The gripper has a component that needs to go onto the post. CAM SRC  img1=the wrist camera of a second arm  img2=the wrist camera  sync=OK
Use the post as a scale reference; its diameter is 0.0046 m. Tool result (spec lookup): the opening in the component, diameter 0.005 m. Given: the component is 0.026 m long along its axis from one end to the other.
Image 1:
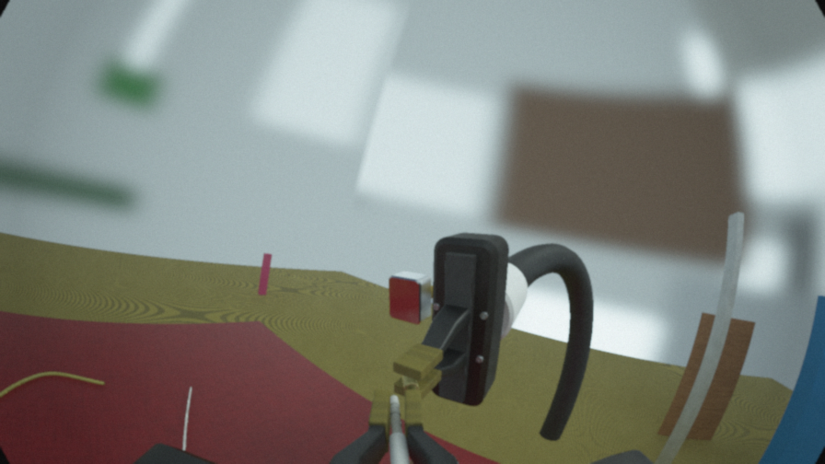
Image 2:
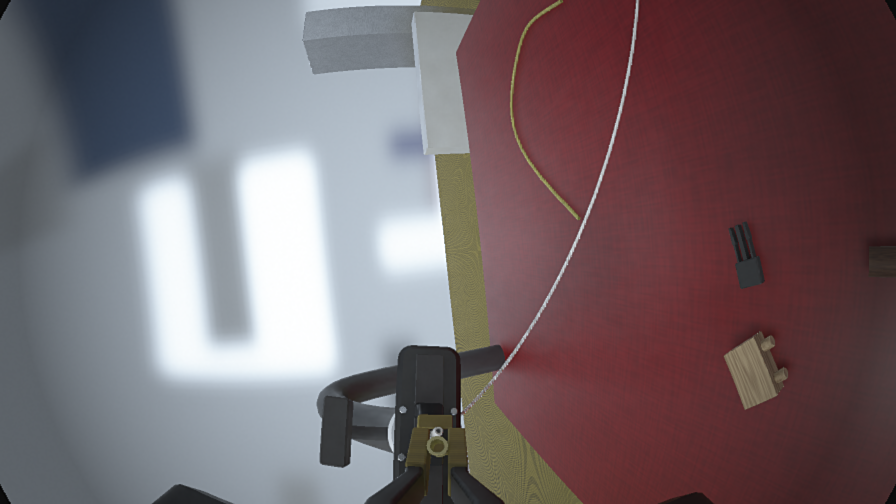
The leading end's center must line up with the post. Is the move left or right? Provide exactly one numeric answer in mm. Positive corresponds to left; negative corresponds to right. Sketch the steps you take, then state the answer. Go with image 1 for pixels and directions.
Leading end at [411, 388], post at [393, 398]
Gap along the axis ≈ 8.4 mm
Pushed straight on, it lands at [413, 397]
Its miss has a component of 19.2 px right
Scale that way ≈ 2.13 px/mm
Offset = 19.2 / 2.13 = 9.0 mm
Answer: +9.0
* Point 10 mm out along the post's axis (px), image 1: [393, 388]
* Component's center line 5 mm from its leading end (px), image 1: [410, 382]
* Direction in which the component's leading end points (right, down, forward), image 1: [0.11, 0.11, -0.99]
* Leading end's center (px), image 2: [439, 448]
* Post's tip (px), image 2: [438, 430]
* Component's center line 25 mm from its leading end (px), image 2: [437, 446]
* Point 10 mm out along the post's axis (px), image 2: [440, 428]
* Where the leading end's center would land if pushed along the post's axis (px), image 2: [438, 449]

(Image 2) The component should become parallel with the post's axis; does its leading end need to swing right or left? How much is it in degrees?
Left, 7 degrees

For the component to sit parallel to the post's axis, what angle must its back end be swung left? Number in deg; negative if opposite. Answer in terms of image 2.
-7
